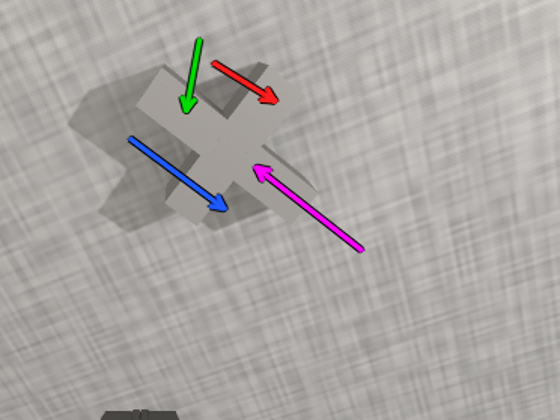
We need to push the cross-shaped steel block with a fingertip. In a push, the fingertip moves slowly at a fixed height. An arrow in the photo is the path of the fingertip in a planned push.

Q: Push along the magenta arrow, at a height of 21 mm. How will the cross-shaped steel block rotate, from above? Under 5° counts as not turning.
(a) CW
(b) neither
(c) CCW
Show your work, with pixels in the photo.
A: The push goes from (361, 249) to (256, 167).
In the photo, it goes mostly left.
The center of mass is at (227, 144).
The push's line passes through the center of mass.
Pushing left, through the center of mass, slides it with almost no turn.
Answer: b
